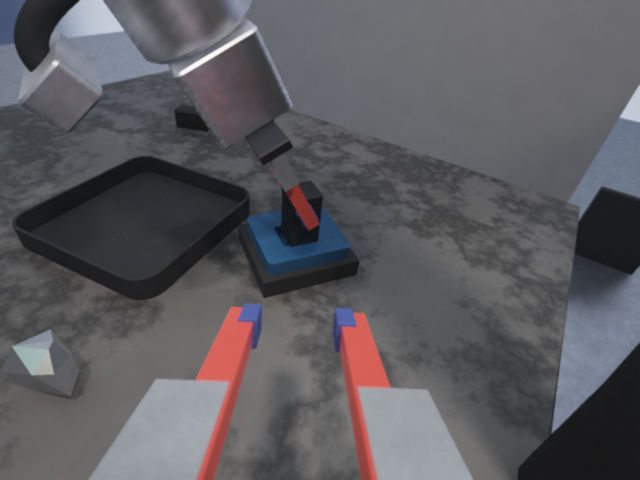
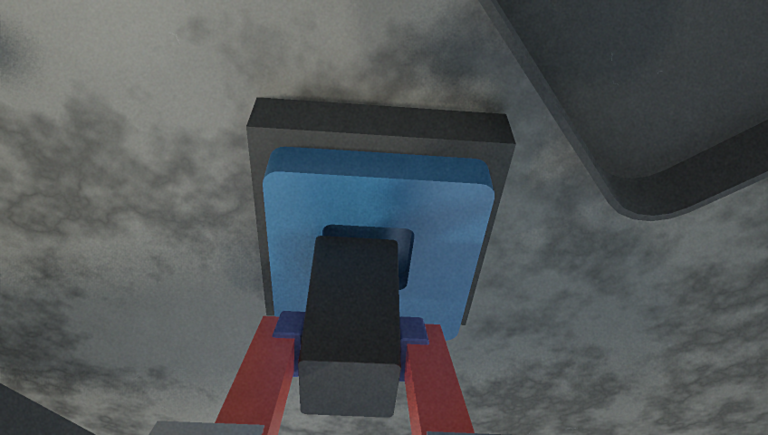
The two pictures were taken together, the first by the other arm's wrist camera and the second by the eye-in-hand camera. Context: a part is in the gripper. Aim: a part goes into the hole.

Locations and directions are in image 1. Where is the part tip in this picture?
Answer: (299, 235)

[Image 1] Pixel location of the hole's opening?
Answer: (294, 233)

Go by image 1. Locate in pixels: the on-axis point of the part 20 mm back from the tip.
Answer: (300, 217)

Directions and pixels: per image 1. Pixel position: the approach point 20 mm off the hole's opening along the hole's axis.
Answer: (295, 215)

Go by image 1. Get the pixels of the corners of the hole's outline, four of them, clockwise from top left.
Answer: (273, 227), (303, 221), (315, 240), (284, 247)

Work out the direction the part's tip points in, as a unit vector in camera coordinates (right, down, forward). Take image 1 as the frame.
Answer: [-0.09, 0.77, 0.63]

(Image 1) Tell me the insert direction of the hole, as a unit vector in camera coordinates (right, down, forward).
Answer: [-0.10, 0.77, 0.63]

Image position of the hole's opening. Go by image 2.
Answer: (366, 259)

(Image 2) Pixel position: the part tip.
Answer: (355, 266)

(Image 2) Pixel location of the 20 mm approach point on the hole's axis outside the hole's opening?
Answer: (365, 305)

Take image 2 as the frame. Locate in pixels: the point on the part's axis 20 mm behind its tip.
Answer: (352, 312)

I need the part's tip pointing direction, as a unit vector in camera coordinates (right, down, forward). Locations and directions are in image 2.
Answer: [0.00, -0.65, 0.76]

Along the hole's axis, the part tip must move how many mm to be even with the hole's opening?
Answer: 0.2 mm

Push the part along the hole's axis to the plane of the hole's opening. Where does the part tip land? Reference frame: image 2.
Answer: (355, 265)

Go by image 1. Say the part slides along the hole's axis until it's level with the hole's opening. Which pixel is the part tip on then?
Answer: (299, 235)

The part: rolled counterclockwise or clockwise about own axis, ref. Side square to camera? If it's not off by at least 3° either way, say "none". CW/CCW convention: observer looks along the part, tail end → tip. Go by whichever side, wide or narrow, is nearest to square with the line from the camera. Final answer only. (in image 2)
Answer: none

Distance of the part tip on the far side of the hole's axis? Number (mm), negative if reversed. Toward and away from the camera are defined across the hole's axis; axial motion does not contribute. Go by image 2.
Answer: 3.5

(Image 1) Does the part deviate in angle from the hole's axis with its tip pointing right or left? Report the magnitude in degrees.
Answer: 0°
